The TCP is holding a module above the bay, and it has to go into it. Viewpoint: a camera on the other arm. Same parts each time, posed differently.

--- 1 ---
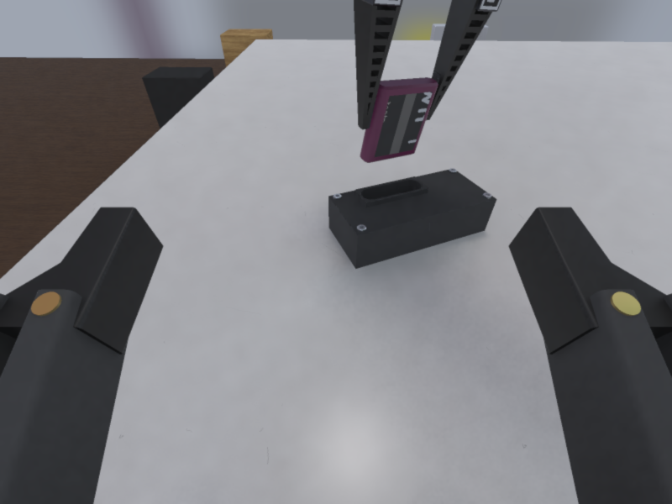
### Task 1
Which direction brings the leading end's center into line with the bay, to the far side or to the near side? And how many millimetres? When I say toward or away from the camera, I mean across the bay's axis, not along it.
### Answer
near side, 1.4 mm
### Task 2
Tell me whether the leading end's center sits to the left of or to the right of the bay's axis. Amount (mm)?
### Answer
left, 6.2 mm
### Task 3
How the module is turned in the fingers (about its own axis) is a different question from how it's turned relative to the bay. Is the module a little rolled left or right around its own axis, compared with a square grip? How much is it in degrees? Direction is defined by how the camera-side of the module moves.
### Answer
0.0°
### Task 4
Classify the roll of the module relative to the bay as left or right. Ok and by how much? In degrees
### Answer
right, 7.7°
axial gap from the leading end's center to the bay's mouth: 26.9 mm

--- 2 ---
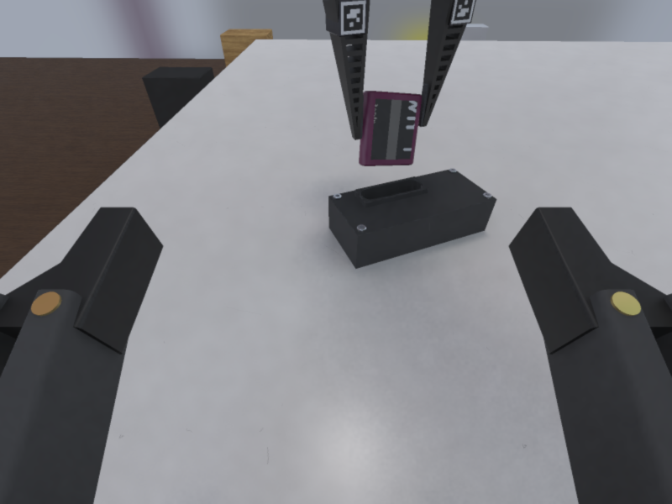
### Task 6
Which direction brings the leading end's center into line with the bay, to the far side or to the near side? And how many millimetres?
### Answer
near side, 13.3 mm
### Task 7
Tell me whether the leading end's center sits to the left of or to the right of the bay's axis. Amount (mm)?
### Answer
left, 6.7 mm
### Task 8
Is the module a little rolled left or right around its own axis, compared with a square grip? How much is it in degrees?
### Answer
right, 1.7°
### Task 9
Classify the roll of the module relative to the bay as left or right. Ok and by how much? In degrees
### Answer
0.0°
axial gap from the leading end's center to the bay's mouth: 13.3 mm

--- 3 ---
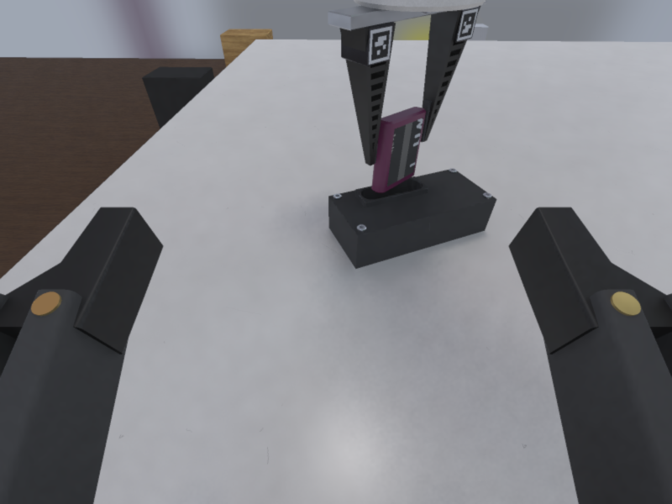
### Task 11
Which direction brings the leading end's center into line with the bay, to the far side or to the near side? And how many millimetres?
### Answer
near side, 2.4 mm
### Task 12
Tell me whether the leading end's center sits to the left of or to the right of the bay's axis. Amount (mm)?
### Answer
right, 0.7 mm
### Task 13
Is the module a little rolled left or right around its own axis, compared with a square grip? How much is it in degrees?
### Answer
right, 8.4°
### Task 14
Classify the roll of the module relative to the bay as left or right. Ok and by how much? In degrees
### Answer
right, 24.3°
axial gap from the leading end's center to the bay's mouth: 4.3 mm

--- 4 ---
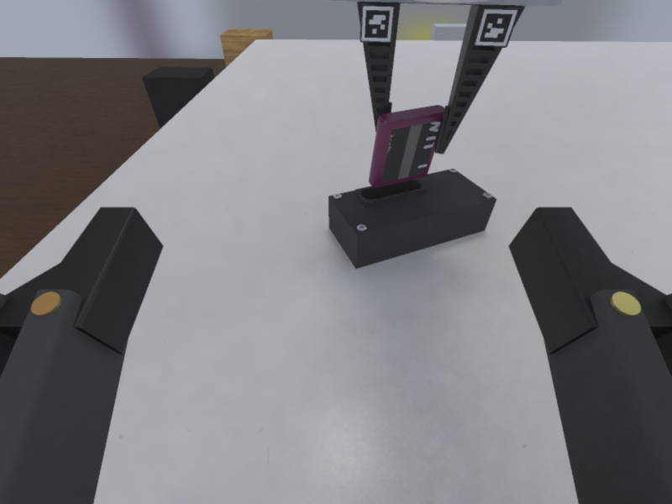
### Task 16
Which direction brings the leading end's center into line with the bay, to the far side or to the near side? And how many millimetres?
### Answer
far side, 5.6 mm
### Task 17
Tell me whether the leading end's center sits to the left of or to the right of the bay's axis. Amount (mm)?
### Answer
right, 3.6 mm
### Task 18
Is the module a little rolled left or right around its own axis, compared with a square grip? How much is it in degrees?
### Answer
right, 29.4°
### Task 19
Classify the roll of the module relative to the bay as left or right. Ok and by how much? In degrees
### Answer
left, 1.1°
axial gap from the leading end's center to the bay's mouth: 12.6 mm

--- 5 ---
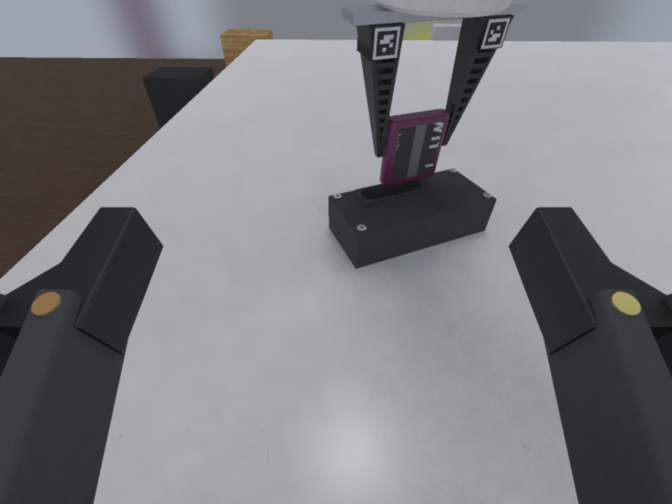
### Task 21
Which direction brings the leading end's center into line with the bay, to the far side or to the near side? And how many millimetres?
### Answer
near side, 15.4 mm
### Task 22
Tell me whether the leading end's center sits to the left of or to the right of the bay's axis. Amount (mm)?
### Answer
right, 10.6 mm
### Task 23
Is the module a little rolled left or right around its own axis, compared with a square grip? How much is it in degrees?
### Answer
0.0°
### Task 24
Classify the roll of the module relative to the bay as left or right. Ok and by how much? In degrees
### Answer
left, 2.8°
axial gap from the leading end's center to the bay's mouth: 2.2 mm

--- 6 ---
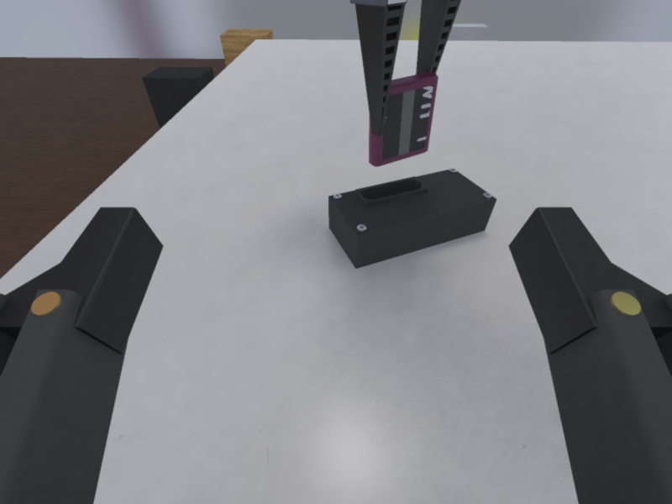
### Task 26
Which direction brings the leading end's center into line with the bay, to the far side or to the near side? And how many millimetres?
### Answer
far side, 2.3 mm
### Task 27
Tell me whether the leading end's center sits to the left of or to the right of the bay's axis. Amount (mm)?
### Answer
right, 1.8 mm
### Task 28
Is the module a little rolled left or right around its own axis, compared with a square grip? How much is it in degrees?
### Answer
left, 22.7°
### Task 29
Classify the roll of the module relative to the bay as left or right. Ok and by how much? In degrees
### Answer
right, 3.0°
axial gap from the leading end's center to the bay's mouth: 28.2 mm

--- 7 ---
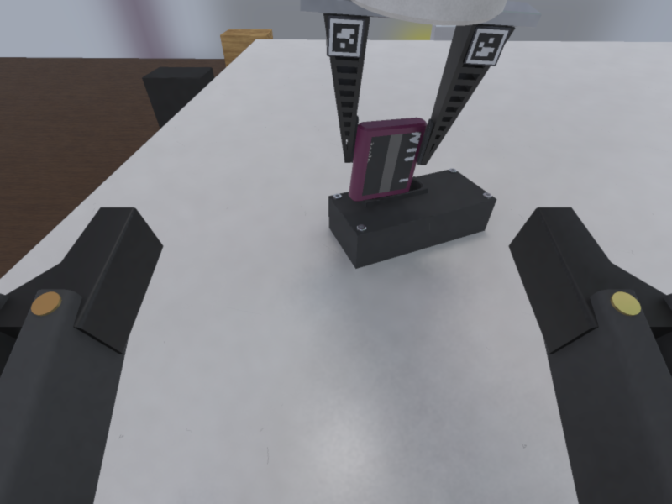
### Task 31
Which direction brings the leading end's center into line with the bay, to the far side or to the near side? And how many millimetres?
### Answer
far side, 23.3 mm
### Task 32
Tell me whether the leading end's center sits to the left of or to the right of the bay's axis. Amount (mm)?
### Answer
left, 9.1 mm
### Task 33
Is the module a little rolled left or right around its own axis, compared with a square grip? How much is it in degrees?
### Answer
right, 20.4°
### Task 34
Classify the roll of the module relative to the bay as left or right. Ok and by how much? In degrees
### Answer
right, 0.6°
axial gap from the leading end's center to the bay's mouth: 8.8 mm

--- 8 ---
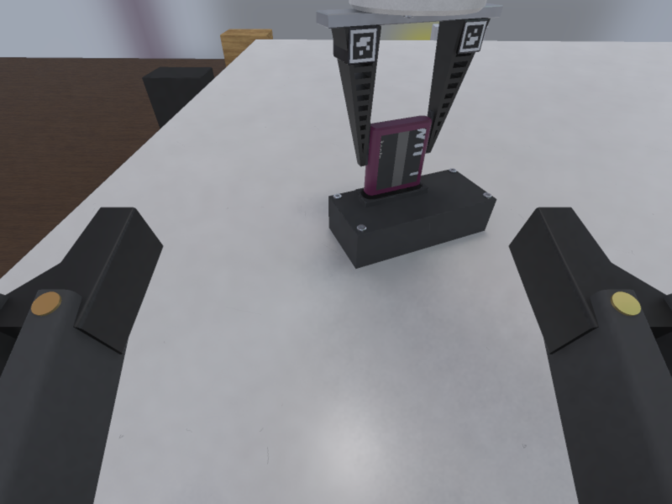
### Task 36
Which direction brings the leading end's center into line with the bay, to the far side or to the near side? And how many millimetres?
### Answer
0.0 mm
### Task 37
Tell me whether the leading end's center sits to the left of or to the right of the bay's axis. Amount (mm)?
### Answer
0.0 mm
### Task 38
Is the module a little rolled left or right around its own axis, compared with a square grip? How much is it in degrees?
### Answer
0.0°
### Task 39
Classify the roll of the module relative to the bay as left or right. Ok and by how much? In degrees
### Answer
0.0°
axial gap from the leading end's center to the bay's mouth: 0.8 mm
